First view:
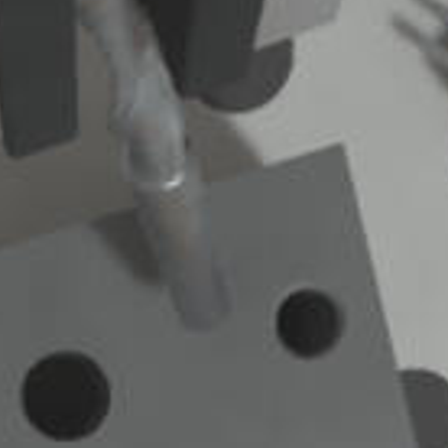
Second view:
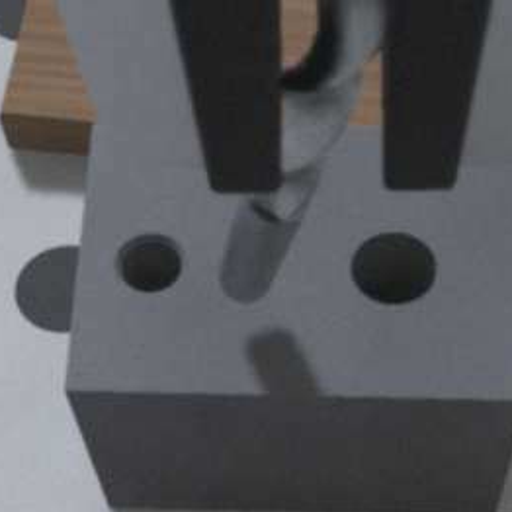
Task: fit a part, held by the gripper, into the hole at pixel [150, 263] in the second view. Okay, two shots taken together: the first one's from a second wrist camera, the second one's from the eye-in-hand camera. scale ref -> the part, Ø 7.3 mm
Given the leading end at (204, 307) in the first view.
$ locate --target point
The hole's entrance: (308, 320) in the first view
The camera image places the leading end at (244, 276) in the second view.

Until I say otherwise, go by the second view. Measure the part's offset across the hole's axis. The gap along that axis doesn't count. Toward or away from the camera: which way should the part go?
Away from the camera
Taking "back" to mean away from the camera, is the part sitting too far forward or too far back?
too far forward
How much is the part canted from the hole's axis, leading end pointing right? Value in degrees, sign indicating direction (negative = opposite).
-5.5
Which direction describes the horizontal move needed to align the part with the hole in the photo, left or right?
Left
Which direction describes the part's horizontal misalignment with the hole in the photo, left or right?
Right
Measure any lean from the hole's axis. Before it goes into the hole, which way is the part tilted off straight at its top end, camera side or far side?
Camera side
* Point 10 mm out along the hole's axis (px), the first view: (327, 315)
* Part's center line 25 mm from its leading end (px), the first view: (175, 216)
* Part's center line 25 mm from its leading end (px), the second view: (265, 222)
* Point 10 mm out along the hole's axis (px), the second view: (140, 214)
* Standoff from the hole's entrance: 4.9 mm
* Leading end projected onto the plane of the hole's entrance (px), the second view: (246, 299)
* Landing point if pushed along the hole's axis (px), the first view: (198, 309)
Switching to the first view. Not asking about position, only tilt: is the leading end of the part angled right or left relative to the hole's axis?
Right
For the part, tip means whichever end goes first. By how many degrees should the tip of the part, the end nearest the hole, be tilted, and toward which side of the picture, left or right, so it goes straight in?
16.3° to the left
